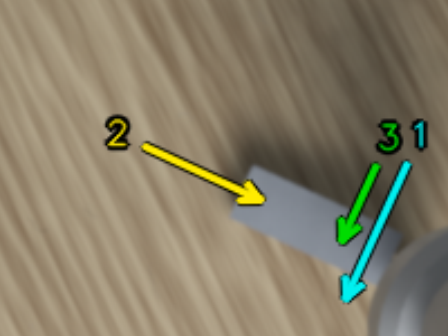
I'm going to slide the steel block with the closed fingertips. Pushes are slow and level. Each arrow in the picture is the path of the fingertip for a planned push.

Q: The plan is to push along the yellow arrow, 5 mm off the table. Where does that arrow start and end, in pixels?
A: From (145, 146) to (260, 199)

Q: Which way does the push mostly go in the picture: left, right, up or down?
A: right

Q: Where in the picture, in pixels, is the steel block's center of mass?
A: (315, 226)

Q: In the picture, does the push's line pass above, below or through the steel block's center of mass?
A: Through it

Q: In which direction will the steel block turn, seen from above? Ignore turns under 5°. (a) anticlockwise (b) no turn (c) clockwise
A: b
